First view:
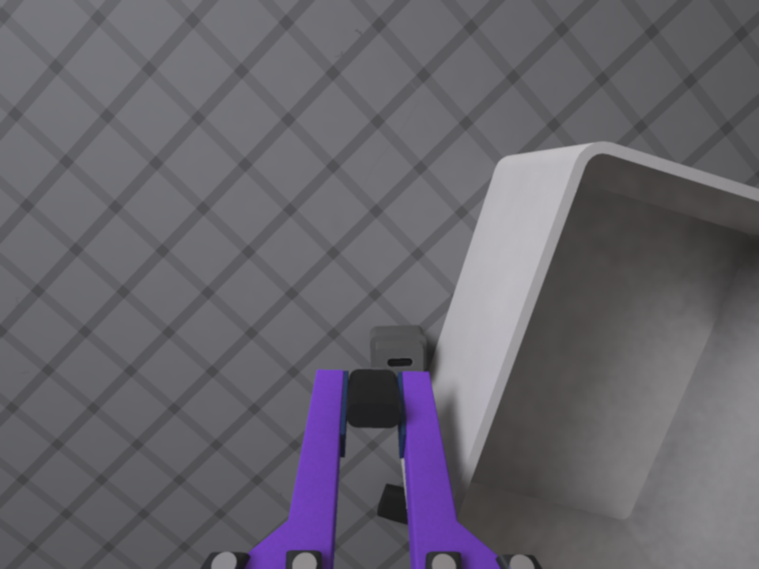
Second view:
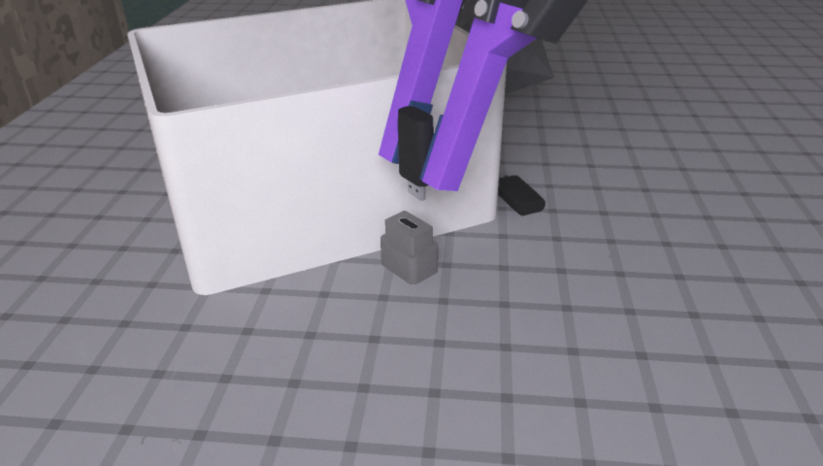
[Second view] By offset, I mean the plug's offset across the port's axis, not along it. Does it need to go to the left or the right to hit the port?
left
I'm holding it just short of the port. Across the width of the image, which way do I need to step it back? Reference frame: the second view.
To the left.
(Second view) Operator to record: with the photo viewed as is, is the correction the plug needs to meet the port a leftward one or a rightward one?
Leftward
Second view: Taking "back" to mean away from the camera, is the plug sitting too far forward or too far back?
too far forward
